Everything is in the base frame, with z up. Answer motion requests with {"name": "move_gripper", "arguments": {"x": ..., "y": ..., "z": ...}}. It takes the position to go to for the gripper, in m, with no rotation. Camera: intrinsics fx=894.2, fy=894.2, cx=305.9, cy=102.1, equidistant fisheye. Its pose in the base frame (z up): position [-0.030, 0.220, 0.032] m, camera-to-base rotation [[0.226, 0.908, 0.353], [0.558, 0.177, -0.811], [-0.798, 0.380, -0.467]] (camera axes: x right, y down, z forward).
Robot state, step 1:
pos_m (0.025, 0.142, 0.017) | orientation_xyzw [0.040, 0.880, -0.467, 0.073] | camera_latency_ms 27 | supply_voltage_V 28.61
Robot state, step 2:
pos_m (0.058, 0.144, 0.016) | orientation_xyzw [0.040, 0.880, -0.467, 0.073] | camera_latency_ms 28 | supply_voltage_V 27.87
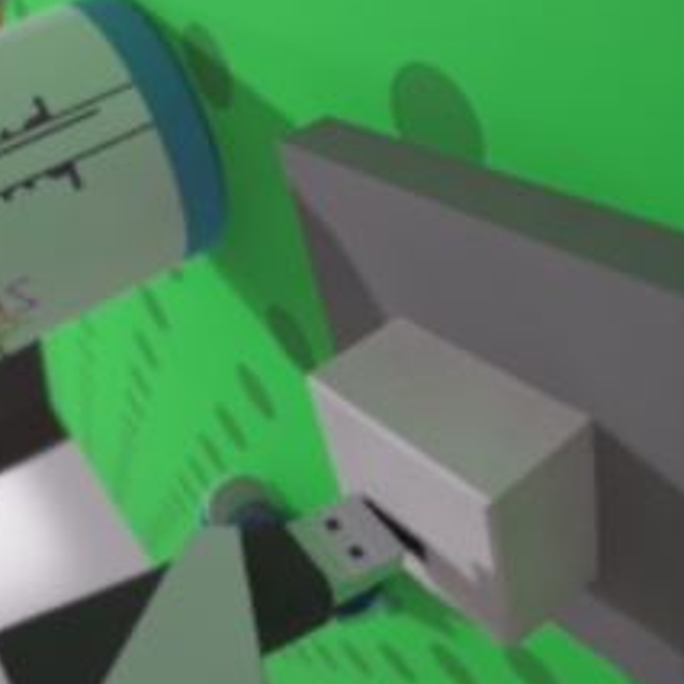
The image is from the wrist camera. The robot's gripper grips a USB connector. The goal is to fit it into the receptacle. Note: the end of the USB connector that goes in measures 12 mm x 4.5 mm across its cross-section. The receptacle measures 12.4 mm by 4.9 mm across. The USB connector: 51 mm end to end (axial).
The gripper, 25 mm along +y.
{"name": "move_gripper", "arguments": {"x": 0.058, "y": 0.169, "z": 0.016}}
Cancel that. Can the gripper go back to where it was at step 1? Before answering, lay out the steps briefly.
Now at (0.058, 0.144, 0.016)
Move by (-0.033, -0.002, 0.001)
x: 0.058 - 0.033 = 0.025
y: 0.144 - 0.002 = 0.142
z: 0.016 + 0.001 = 0.017
Answer: {"name": "move_gripper", "arguments": {"x": 0.025, "y": 0.142, "z": 0.017}}
